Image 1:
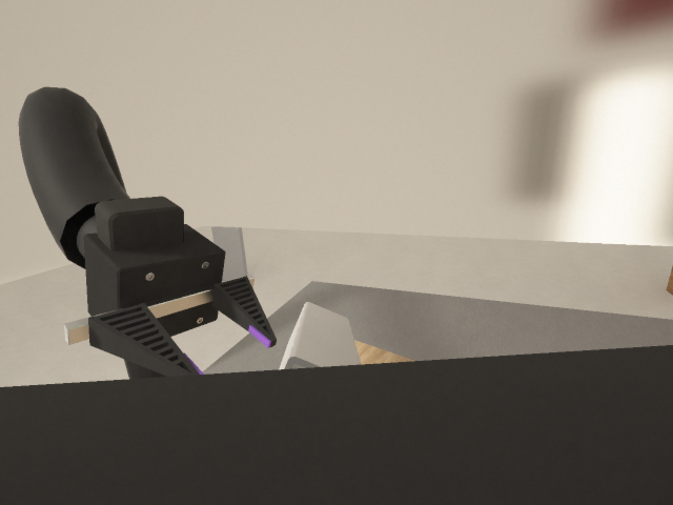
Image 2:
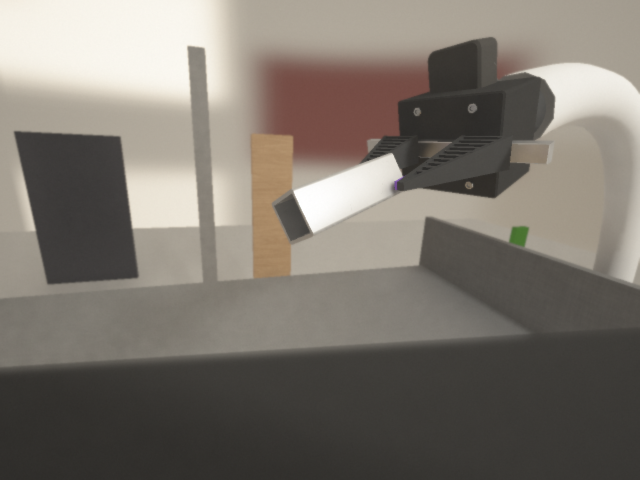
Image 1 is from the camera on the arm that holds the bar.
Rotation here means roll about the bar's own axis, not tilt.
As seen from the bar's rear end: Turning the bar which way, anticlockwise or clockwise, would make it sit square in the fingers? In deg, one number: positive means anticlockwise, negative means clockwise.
27
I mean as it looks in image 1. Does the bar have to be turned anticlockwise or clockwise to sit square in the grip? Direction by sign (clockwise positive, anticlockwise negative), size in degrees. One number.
-27
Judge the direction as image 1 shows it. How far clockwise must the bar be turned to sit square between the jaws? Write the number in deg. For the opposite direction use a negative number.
-27
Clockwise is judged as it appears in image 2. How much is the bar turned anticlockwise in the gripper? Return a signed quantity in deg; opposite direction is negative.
27
